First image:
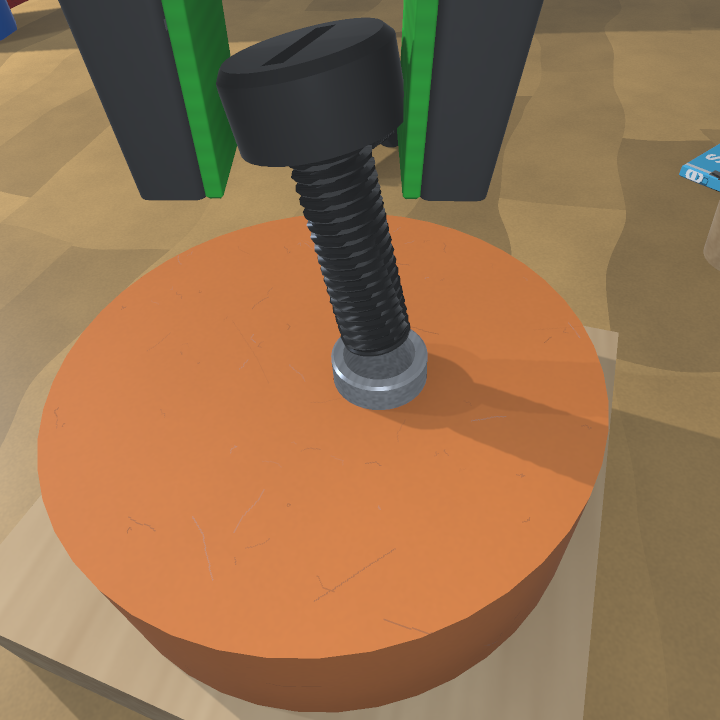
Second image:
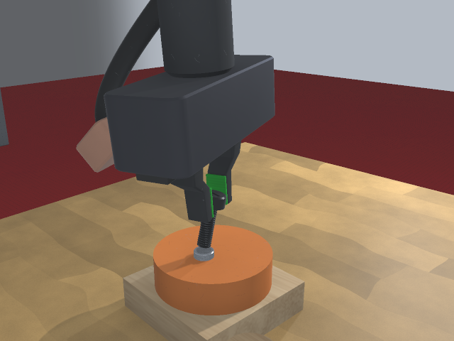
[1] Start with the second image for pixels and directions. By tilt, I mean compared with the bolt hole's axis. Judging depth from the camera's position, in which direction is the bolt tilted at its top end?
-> Away from the camera's position
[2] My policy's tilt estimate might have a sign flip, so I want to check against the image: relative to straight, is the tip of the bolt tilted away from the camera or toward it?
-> The tip is tilted toward the camera.
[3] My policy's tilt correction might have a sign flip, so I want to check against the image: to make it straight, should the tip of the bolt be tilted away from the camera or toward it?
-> The tip should be tilted away from the camera.
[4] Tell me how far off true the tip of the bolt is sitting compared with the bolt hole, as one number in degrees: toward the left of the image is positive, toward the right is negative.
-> 10°
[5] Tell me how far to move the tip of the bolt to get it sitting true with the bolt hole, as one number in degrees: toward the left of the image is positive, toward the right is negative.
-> -10°
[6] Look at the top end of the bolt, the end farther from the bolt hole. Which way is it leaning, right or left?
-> Right
